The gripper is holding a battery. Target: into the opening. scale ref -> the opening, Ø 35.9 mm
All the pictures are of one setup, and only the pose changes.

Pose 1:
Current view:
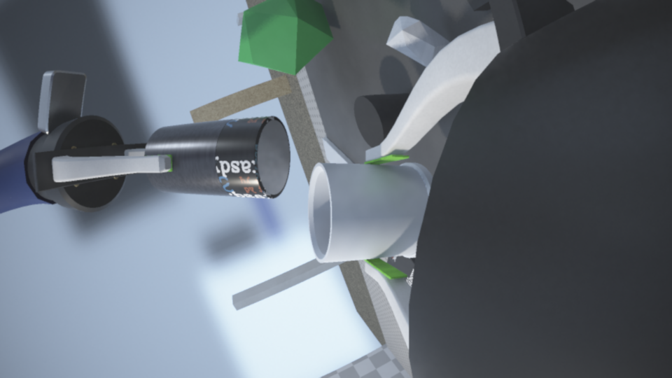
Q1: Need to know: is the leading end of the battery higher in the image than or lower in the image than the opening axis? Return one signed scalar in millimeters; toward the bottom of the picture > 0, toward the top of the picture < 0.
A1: -23

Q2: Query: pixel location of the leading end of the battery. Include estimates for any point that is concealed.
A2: [275, 157]

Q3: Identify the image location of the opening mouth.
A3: [317, 212]

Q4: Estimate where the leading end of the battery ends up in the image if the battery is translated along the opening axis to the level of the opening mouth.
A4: [320, 158]

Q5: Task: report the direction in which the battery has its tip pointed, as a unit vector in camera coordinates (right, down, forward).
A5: [0.97, 0.03, -0.23]

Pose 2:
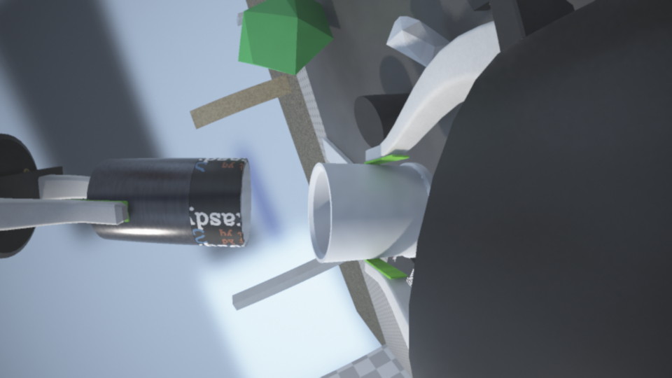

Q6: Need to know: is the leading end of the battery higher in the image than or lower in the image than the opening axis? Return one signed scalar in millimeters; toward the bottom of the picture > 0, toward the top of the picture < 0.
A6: -4

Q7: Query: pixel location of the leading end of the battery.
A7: [247, 202]

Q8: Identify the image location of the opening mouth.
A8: [317, 212]

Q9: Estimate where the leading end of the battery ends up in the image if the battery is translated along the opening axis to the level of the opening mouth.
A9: [324, 201]

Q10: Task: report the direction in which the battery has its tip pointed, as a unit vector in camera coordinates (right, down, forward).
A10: [0.98, 0.01, 0.18]

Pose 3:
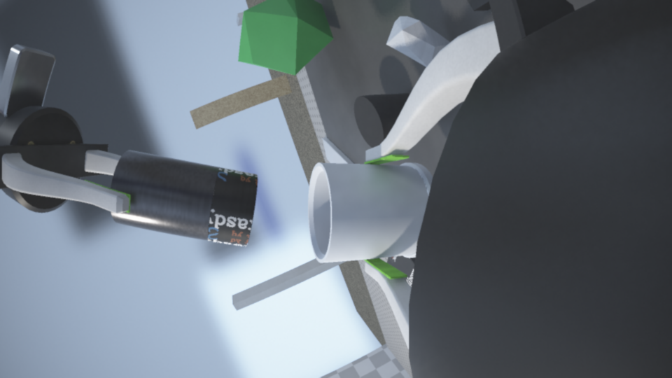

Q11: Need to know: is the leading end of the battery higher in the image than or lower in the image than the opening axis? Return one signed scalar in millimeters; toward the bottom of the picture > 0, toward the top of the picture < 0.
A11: -2

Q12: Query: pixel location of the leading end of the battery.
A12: [251, 210]

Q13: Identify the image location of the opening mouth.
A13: [317, 212]

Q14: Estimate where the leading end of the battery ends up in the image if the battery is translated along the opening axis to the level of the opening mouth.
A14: [311, 209]

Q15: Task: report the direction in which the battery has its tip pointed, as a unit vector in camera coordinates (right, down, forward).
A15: [0.92, 0.17, 0.36]

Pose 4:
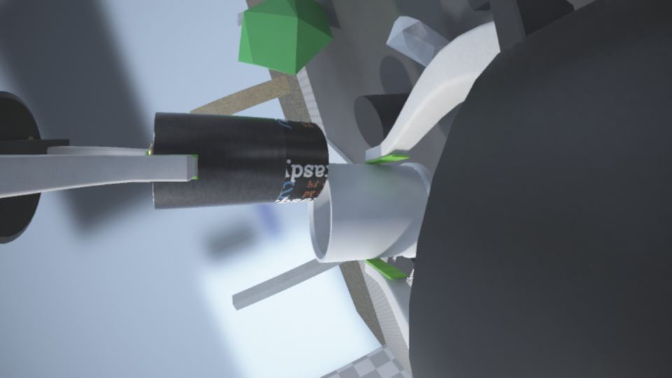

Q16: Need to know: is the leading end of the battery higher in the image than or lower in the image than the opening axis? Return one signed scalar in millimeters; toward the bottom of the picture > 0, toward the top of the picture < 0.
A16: -21

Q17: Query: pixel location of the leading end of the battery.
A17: [307, 161]

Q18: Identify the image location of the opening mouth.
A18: [317, 212]

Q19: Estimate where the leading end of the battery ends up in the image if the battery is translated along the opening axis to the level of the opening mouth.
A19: [319, 161]

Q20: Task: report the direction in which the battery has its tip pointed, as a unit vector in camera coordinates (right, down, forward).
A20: [0.82, -0.03, 0.57]

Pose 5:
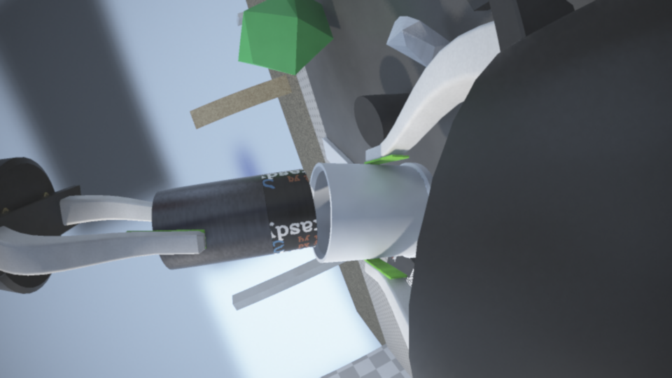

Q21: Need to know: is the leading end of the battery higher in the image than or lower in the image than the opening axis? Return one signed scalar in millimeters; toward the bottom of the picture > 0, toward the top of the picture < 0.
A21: -2

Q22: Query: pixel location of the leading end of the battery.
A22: [308, 207]

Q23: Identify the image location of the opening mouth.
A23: [317, 212]

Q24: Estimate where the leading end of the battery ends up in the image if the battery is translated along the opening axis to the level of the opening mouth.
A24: [318, 207]

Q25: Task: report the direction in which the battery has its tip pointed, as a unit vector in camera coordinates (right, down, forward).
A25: [0.95, -0.15, 0.27]

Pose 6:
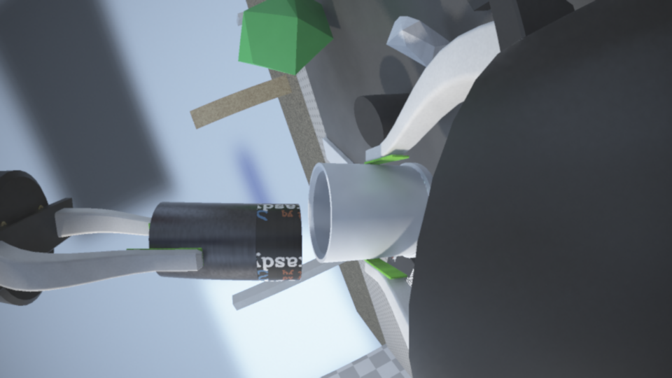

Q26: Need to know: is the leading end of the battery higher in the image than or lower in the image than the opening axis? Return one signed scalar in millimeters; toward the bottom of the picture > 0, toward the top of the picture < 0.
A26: 12

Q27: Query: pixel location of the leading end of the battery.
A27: [299, 242]

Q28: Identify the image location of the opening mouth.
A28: [317, 212]

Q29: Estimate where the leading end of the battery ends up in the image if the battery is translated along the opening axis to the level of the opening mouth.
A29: [317, 241]

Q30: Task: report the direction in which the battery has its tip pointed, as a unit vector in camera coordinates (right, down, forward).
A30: [0.98, 0.01, 0.20]

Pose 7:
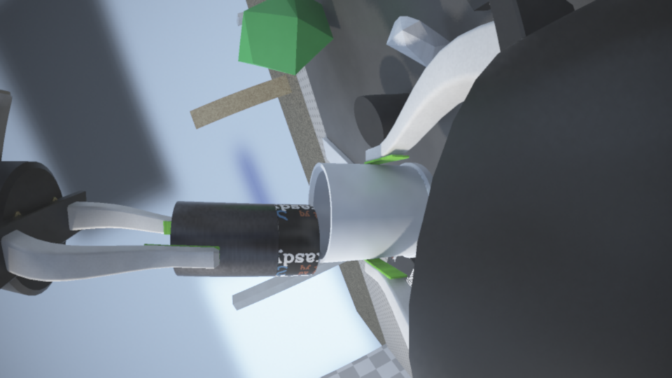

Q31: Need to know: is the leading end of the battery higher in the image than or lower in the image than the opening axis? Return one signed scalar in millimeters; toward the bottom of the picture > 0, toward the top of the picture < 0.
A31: 12

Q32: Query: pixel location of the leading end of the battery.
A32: [310, 239]

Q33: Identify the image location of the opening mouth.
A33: [317, 212]

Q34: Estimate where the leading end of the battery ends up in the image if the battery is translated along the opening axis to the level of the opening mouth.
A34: [312, 239]

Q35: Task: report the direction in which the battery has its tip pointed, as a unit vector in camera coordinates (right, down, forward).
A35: [0.94, 0.03, 0.34]

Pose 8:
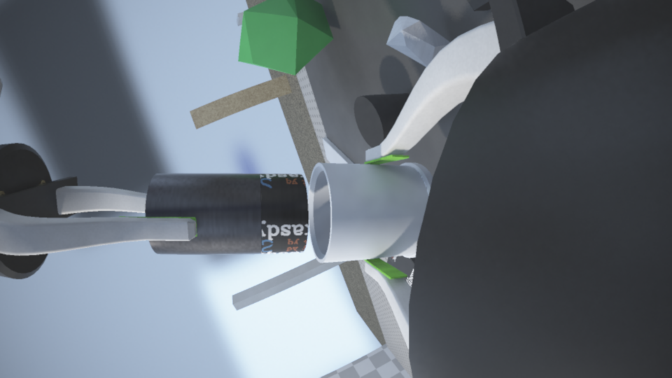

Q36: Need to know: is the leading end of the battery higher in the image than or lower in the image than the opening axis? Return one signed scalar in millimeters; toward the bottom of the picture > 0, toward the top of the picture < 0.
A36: 0

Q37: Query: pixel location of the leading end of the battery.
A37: [301, 213]

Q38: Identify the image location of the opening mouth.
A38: [317, 212]

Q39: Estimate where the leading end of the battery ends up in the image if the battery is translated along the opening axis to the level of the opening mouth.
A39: [317, 212]

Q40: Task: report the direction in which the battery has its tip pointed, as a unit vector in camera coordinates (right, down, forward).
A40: [0.96, 0.00, 0.29]
